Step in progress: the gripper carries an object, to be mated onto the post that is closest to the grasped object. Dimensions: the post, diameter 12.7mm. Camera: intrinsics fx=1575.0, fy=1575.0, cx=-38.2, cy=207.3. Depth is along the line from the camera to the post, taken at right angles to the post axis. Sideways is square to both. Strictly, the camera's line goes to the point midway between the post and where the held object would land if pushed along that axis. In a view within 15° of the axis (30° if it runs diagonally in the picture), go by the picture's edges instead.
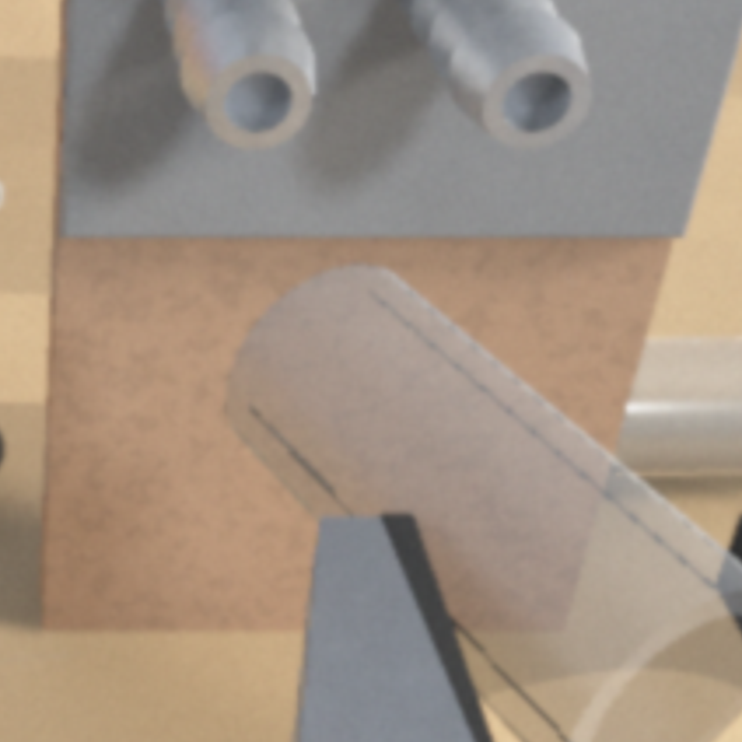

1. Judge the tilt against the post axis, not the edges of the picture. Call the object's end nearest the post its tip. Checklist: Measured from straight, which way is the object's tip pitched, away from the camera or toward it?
The tip is pitched 11° toward the camera.

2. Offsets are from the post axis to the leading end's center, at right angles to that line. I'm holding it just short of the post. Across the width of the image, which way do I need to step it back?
To the right.

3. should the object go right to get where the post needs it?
yes

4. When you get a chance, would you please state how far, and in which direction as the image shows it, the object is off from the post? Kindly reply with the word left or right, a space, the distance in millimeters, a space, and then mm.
left 2.0 mm

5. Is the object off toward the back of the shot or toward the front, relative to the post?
Toward the back

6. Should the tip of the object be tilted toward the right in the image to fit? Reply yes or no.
yes

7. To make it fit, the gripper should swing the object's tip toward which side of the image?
Right
